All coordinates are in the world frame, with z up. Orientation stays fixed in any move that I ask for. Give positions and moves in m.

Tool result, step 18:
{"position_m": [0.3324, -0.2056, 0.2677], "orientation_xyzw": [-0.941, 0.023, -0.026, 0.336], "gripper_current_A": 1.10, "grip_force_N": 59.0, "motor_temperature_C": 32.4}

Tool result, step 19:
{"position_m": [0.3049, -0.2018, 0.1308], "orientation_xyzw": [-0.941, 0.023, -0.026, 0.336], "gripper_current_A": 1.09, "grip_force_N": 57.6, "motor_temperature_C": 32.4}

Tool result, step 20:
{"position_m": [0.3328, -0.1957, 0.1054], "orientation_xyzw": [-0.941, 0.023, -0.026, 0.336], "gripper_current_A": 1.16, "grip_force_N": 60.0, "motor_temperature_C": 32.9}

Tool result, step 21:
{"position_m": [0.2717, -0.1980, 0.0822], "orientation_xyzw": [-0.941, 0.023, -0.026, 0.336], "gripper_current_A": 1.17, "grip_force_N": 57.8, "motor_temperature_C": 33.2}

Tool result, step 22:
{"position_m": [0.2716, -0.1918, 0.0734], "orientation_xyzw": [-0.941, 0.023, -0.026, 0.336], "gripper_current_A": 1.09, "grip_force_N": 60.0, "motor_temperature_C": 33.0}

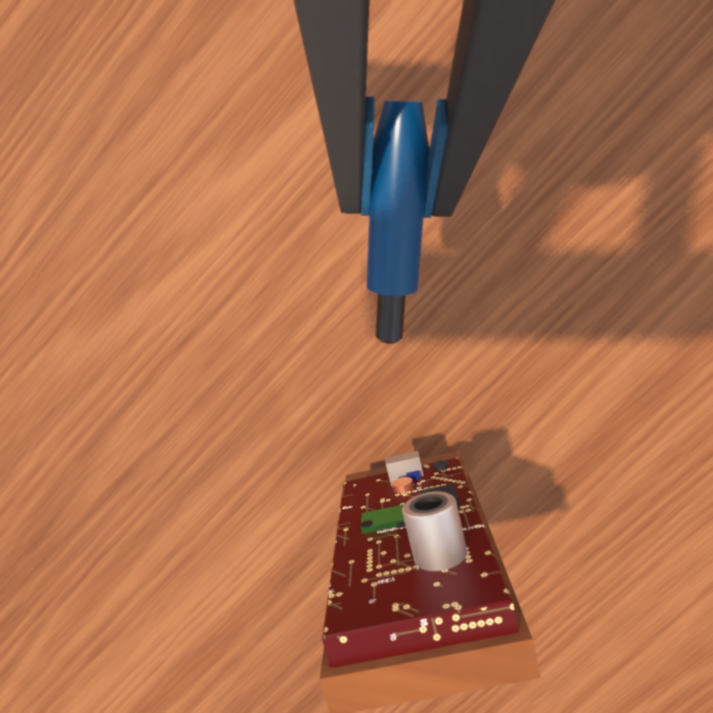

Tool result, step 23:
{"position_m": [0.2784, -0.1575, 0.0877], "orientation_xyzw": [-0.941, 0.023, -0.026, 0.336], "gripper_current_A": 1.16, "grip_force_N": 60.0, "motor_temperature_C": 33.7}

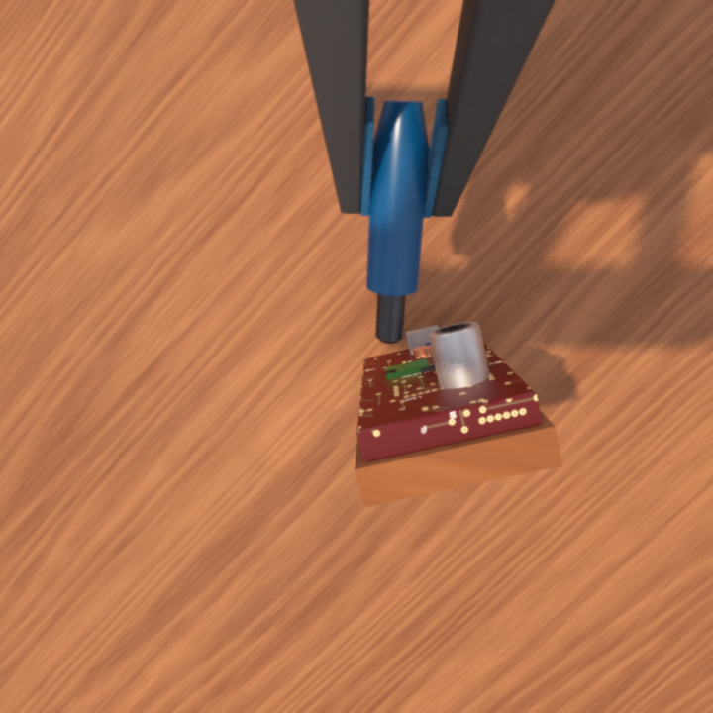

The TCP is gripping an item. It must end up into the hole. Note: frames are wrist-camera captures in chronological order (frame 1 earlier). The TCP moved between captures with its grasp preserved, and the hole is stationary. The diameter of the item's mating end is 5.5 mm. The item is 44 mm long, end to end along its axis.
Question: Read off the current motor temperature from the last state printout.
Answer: 33.7 C
